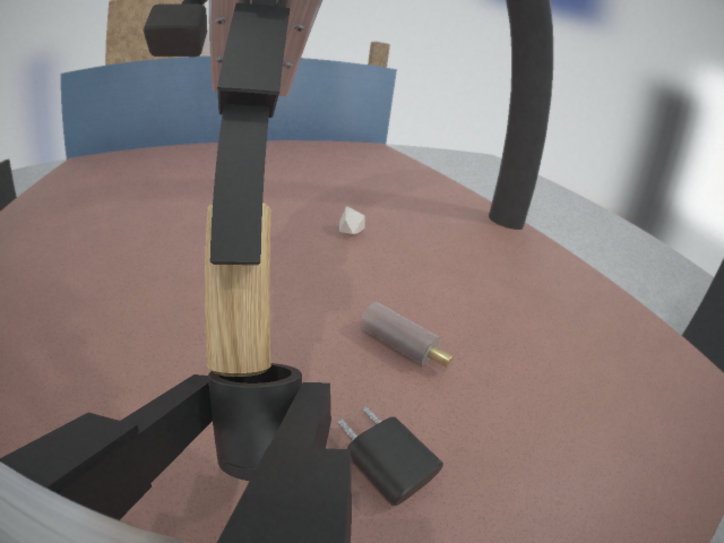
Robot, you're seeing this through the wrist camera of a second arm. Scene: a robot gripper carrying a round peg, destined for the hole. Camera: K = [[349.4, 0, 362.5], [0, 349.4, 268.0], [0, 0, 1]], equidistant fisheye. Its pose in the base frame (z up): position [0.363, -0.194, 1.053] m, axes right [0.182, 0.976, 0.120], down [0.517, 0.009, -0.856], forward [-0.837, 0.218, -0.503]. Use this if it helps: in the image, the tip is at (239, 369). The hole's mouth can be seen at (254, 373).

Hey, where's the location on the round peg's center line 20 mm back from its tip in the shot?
(237, 324)
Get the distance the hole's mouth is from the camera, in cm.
15.6 cm
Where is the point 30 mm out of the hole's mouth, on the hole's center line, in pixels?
(252, 304)
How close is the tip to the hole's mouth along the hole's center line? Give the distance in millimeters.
1.0 mm
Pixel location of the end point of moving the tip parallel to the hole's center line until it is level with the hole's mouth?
(239, 371)
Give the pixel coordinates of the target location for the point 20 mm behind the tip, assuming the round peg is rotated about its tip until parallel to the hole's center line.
(237, 324)
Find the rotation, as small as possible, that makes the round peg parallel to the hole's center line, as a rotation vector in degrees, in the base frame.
[0, 0, 0]
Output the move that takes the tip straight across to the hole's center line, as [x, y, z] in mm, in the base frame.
[1.4, 7.0, 0.9]
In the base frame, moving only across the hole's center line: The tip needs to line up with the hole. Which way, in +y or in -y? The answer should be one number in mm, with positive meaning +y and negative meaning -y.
7.0
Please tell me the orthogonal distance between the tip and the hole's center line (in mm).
7.2
